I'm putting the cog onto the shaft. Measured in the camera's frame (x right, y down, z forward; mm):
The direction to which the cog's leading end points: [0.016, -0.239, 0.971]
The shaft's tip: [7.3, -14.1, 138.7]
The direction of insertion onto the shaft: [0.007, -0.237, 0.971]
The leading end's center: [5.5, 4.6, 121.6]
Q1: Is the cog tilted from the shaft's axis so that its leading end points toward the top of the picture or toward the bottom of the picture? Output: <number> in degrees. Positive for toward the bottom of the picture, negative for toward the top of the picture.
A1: 0
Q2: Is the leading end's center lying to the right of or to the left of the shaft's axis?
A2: left
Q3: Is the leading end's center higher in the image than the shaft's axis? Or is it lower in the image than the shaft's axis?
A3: lower
